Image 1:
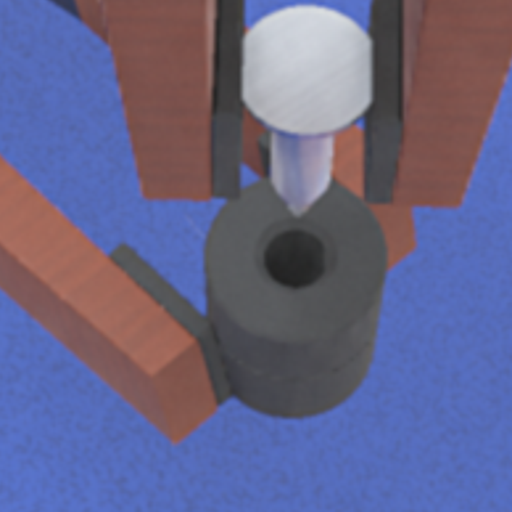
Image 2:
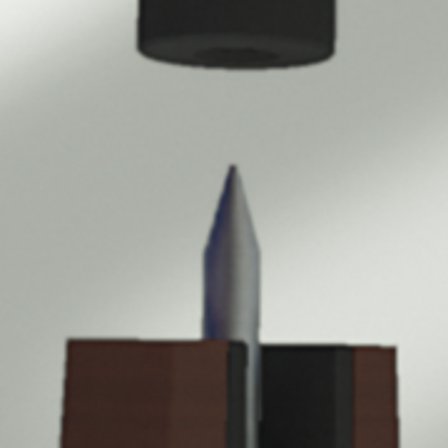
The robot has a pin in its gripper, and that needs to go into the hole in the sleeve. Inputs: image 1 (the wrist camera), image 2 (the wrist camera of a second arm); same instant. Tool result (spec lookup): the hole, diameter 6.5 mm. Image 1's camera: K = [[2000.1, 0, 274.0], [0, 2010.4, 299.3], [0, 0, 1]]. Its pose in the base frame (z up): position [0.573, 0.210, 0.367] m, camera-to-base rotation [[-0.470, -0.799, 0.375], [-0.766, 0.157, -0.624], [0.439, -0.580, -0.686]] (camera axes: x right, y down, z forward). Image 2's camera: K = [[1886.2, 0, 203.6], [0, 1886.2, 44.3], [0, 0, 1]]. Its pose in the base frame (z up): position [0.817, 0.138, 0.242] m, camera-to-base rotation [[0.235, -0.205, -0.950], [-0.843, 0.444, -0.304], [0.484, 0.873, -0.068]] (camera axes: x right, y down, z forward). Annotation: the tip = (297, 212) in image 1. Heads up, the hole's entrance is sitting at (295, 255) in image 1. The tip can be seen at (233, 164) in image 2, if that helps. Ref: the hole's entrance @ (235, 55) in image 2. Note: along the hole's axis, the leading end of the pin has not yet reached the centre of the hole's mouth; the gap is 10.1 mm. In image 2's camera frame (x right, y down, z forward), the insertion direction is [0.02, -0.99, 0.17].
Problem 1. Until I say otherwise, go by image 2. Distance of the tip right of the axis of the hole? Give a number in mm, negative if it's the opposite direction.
0.0
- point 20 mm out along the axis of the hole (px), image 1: (300, 166)
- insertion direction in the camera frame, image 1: [-0.01, 0.38, 0.92]
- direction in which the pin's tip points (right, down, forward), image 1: [-0.02, 0.38, 0.92]
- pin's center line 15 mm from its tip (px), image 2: (230, 329)
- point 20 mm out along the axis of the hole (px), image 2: (231, 272)
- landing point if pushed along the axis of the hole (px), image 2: (235, 55)
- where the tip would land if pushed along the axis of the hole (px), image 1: (295, 255)
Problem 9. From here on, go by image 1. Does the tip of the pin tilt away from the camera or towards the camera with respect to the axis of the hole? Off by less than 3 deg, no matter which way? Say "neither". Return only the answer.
neither
